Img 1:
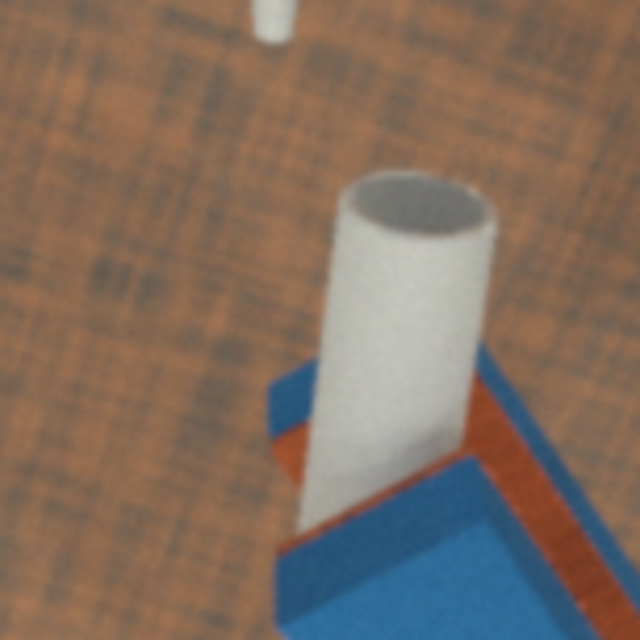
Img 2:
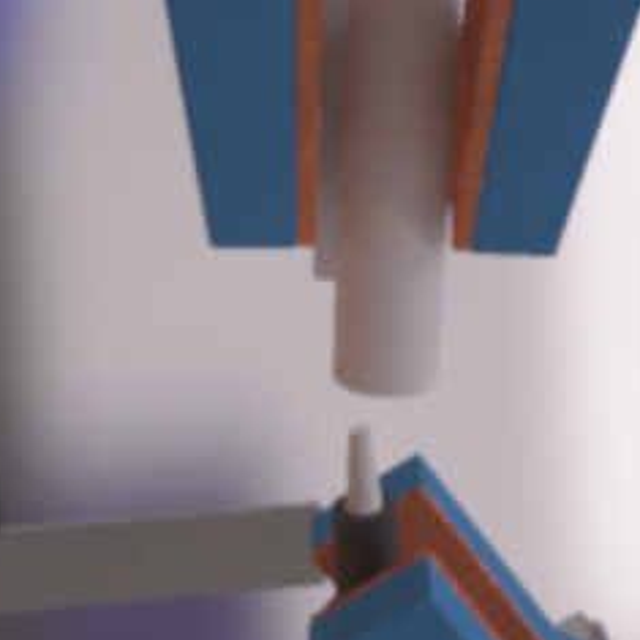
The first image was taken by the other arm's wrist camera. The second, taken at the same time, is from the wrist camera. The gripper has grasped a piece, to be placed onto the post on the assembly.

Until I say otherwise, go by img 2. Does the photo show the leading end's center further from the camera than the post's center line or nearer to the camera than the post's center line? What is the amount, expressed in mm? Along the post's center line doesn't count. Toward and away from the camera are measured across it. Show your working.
Img 2: leading end at (385, 378), post at (359, 430)
Img 1: leading end at (419, 203), post at (273, 33)
Let g be the gap along the axis, d the offset away from img 2's camera, and s the offset to the right in img 2
s ≈ 3.3 mm
In img 2 it looks 5.6 mm out along the axis: 0.89 g + 0.46 d = 5.6
In img 1 it looks 11.5 mm across the axis (right is positive): -1.0 d + 0.03 s = 11.5
Solving: g = 12.2 mm, d = -11.4 mm
Answer: 11.4 mm nearer
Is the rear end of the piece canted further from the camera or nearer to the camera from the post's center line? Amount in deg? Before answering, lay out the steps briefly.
Leading end at (385, 378)
30 mm back along its center line: (397, 114)
If it were straight, that would be at (374, 118)
The difference has a component of 4.8 px further from the camera
At about 2.51 px/mm, that's 4.8 / 2.51 = 1.9 mm
Its rear end leans asin(1.9 / 30) = 4° that way, so its leading end points nearer to the camera
Answer: 4 degrees further
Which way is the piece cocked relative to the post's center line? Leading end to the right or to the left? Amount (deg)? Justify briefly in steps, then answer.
Leading end at (385, 378)
30 mm back along its center line: (397, 114)
If it were straight, that would be at (374, 118)
The difference has a component of 22.9 px to the right
At about 9.69 px/mm, that's 22.9 / 9.69 = 2.4 mm
Its rear end leans asin(2.4 / 30) = 5° that way, so its leading end points to the left
Answer: 5 degrees left
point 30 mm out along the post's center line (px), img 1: (259, 370)
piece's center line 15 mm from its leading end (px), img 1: (394, 376)
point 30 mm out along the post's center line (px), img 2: (347, 196)
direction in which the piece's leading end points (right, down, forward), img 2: [-0.05, 0.83, 0.55]
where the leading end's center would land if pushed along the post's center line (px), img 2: (390, 473)
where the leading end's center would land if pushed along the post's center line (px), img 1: (431, 58)
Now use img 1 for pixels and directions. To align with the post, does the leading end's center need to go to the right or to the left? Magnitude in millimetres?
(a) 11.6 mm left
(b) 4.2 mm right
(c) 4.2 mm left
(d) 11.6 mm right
a
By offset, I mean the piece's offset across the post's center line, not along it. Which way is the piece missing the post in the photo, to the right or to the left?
It's missing it to the right.
